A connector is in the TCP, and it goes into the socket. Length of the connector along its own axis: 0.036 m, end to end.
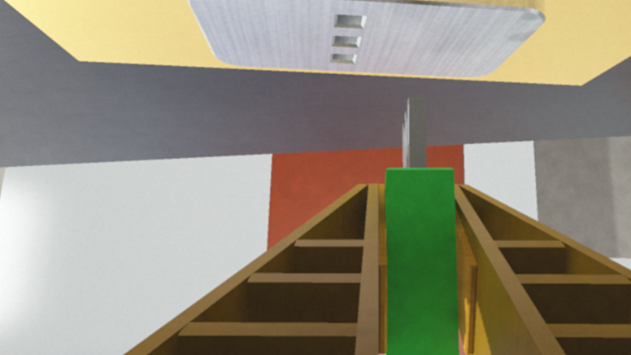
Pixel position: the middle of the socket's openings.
(346, 41)
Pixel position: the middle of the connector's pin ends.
(412, 112)
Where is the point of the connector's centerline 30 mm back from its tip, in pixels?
(415, 309)
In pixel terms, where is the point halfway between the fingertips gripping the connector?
(412, 217)
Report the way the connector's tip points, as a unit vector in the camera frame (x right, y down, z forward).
[0.00, -0.97, 0.22]
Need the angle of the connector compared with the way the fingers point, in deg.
64°
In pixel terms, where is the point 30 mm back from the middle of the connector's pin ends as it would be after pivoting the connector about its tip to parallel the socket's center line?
(414, 309)
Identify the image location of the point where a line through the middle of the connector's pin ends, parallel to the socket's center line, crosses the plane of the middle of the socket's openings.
(412, 42)
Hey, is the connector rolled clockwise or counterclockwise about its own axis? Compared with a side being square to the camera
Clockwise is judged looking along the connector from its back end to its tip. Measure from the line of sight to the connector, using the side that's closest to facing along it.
clockwise
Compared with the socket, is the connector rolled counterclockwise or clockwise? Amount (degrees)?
counterclockwise, 7°
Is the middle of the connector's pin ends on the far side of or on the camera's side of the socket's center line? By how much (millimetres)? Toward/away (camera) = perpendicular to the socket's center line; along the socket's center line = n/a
far side, 0.2 mm
